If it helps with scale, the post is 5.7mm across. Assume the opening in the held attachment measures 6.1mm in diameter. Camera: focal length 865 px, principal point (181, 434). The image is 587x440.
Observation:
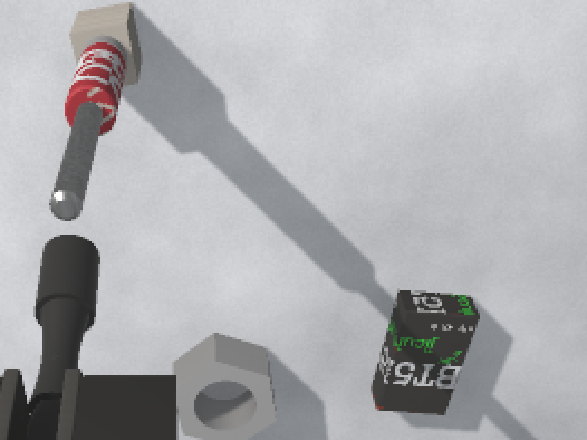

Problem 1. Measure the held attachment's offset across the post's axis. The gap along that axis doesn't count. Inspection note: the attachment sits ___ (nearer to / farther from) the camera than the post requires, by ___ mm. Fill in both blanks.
Farther from, 7.7 mm
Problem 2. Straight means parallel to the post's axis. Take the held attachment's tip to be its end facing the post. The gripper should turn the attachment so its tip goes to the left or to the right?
So the tip goes to the right.
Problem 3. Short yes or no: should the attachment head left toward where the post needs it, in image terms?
Yes
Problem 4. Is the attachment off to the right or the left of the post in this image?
The right
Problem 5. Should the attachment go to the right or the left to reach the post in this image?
The left
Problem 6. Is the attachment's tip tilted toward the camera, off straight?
Yes.
